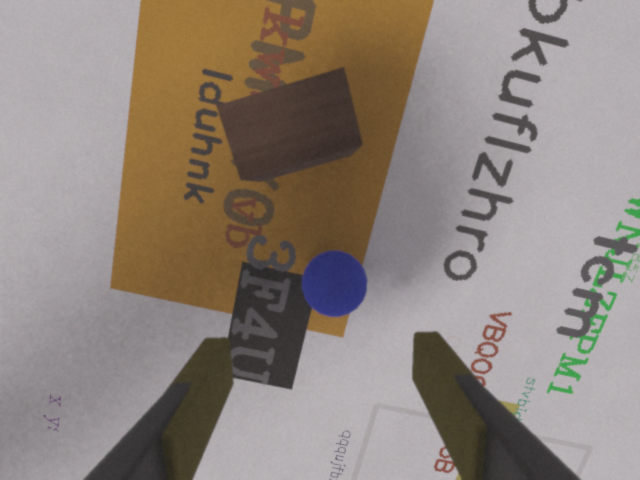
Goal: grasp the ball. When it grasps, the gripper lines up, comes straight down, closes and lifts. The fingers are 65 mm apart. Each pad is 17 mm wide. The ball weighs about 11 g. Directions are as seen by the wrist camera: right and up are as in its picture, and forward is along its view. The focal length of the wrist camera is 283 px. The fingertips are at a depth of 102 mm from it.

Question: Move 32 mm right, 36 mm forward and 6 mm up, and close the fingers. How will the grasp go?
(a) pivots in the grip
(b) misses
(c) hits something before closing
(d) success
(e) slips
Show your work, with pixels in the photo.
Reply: Open fingertips: [321, 316] and [454, 312]
Their height above the table: 21 mm
Way in: a finger hits the ball at [319, 305].
Answer: c
